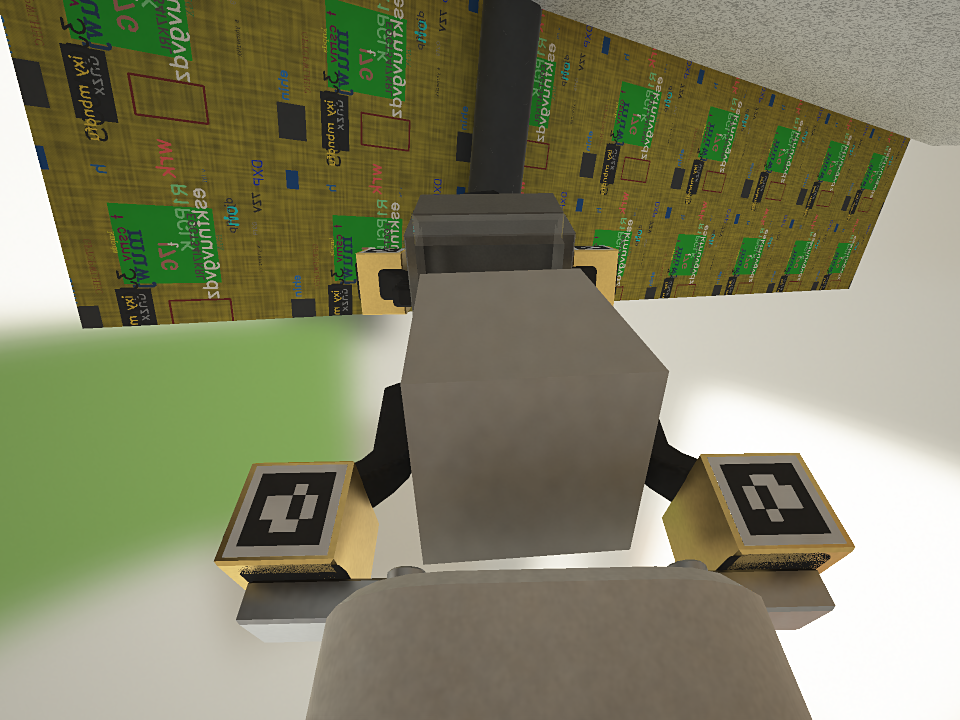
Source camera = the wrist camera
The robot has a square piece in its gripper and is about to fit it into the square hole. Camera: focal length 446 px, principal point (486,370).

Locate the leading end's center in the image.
(500,343)

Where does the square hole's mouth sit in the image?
(490,312)

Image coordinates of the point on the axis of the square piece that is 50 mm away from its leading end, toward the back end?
(528,463)

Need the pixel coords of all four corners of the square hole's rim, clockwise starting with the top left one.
(414,246), (564,243), (553,367), (427,369)

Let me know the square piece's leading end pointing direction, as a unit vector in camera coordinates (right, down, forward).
[-0.08, -0.49, 0.87]

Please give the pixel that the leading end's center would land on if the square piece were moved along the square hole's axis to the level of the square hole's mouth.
(498,316)

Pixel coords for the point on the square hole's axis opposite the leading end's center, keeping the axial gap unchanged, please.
(491,338)

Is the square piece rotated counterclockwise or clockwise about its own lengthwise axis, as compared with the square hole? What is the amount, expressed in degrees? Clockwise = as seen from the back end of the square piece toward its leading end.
0°

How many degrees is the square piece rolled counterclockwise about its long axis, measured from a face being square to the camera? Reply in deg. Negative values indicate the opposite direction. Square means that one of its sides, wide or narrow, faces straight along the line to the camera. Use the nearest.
-12

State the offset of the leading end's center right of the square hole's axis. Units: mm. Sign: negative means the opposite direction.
2.4

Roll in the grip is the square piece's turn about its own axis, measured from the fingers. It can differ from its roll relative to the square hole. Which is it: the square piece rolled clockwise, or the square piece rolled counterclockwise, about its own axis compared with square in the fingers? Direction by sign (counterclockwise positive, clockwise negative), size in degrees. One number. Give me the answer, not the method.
0

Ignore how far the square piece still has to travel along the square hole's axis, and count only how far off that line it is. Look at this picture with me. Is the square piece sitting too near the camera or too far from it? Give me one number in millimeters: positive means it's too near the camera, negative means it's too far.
-1.9 mm

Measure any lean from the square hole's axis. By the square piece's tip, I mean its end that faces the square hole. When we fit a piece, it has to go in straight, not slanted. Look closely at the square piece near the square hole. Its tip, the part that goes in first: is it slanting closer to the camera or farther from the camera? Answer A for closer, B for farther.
B

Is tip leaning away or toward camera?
away

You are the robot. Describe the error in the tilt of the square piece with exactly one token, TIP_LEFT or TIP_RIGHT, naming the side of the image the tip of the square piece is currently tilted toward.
TIP_LEFT

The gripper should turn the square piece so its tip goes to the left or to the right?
So the tip goes to the right.
